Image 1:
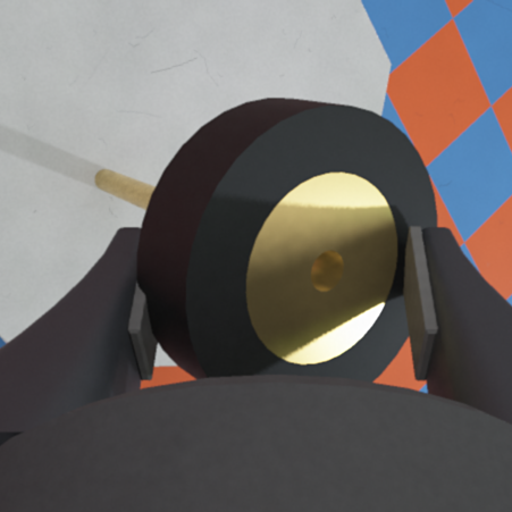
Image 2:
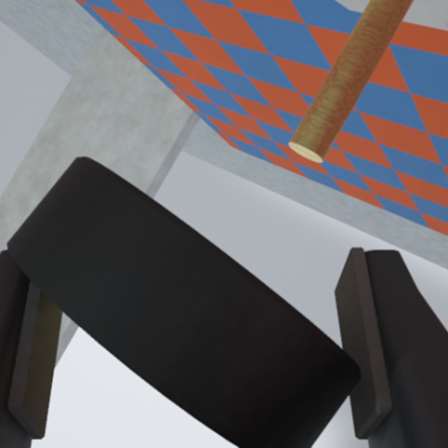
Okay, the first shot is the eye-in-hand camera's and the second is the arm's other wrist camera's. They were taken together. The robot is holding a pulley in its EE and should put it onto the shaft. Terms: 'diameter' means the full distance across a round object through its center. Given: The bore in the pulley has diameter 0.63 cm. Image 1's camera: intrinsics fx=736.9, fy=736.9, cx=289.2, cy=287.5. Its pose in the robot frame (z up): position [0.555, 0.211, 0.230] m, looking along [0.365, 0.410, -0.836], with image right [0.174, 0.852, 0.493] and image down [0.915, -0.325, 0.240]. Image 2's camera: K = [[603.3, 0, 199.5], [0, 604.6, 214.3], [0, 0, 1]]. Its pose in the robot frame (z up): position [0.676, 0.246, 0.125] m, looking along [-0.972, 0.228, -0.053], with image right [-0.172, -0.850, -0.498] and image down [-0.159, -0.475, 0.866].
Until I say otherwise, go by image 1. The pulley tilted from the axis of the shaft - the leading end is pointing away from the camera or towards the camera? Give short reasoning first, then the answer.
Leading end at [269, 248]
10 mm back along its center line: [307, 263]
If it were straight, that would be at [299, 261]
The difference has a component of 7.9 px away from the camera
At about 5.43 px/mm, that's 7.9 / 5.43 = 1.5 mm
Its tail end leans asin(1.5 / 10) = 9° that way, so its leading end points towards the camera
So: Towards
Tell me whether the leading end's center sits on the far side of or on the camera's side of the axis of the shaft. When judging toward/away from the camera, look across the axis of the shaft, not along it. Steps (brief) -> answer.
Image 1: leading end at [269, 248], shaft at [202, 219]
Image 2: leading end at [217, 262], shaft at [305, 152]
Let g be the gap along the axis, d the offset away from image 1's camera, and s the offset downward in image 1
s ≈ 0.2 mm
In image 1 it looks 11.8 mm out along the axis: 0.42 g + 0.91 d = 11.8
In image 2 it looks 19.1 mm out along the axis: 0.97 g - 0.11 d - 0.19 s = 19.1
Solving: g = 20.1 mm, d = 3.7 mm
So: Far side
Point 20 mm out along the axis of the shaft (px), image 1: [251, 239]
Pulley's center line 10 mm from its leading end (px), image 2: [174, 320]
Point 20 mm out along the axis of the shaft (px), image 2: [237, 273]
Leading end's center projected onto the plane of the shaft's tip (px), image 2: [288, 139]
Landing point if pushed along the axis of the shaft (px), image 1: [218, 227]
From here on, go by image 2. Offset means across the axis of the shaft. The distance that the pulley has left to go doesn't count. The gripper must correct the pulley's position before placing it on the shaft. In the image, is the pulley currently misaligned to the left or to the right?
To the left
